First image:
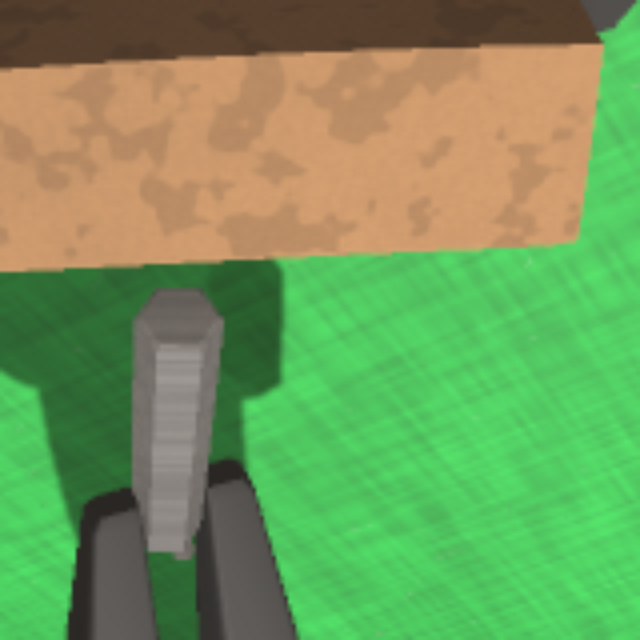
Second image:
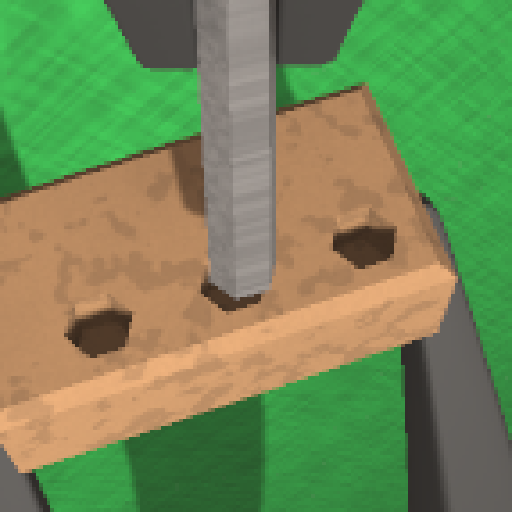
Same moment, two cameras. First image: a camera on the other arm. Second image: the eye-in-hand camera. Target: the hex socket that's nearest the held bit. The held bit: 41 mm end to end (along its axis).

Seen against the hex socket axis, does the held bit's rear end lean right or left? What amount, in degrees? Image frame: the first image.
Left, 4 degrees

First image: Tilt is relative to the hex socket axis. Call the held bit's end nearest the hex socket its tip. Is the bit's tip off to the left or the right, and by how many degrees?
The right, 4°

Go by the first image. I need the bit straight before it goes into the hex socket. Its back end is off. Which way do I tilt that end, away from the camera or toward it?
Toward the camera.

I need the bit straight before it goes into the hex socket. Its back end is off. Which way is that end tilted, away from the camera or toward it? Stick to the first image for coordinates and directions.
Away from the camera.

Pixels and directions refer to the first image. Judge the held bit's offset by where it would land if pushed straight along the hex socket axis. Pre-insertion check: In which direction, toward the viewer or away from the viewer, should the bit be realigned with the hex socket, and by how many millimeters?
Away from the viewer, 3 mm

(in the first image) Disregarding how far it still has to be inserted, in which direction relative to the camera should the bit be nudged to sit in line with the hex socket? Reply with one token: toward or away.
away

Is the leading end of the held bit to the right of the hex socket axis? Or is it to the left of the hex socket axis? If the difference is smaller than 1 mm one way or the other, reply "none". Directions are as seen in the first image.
none
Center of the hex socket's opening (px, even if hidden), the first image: x=175, y=218
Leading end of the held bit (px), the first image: x=179, y=316
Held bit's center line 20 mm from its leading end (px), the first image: x=171, y=432
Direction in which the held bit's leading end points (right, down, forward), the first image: [0.03, -0.56, -0.83]
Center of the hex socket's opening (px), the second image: x=233, y=280
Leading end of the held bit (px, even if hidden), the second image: x=243, y=275
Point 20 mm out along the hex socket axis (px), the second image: x=230, y=203
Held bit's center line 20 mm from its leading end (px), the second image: x=239, y=146
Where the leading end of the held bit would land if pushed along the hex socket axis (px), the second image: x=243, y=303
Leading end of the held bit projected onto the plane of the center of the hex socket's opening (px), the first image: x=173, y=241
